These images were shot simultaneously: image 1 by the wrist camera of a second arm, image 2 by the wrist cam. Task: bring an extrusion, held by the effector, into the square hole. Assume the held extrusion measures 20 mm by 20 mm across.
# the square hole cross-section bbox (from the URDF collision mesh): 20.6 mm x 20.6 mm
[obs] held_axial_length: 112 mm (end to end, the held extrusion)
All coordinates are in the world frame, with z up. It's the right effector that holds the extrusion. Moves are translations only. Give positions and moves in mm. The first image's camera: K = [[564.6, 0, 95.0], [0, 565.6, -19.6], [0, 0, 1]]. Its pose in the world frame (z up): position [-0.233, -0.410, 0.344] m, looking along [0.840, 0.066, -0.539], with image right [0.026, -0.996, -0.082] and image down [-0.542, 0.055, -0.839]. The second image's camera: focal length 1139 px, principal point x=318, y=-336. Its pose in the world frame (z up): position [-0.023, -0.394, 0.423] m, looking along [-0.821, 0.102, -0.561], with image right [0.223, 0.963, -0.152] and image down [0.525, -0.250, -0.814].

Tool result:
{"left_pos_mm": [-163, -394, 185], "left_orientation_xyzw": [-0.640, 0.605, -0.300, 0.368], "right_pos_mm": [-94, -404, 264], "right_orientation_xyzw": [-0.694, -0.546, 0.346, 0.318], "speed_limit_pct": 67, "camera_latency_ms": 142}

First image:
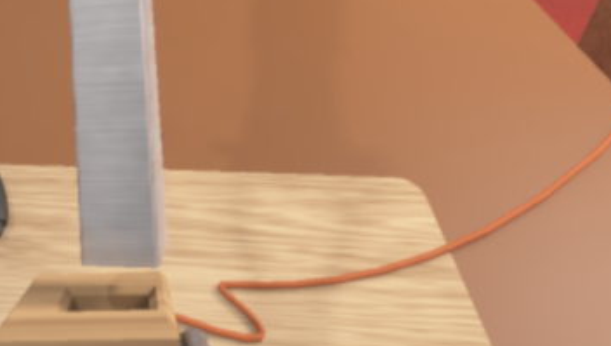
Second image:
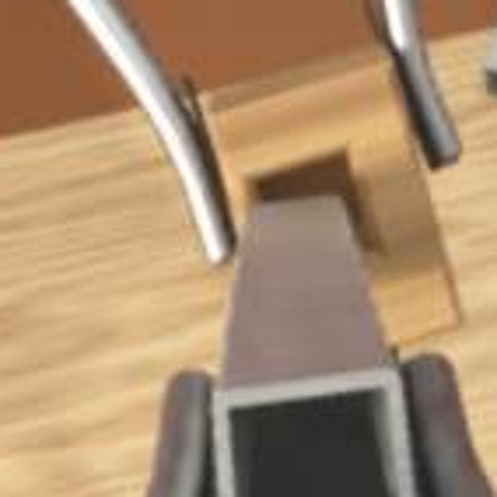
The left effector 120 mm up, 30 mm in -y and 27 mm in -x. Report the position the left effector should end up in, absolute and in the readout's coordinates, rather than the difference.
[-190, -424, 305]

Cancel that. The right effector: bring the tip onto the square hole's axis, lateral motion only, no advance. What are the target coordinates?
[-96, -399, 266]
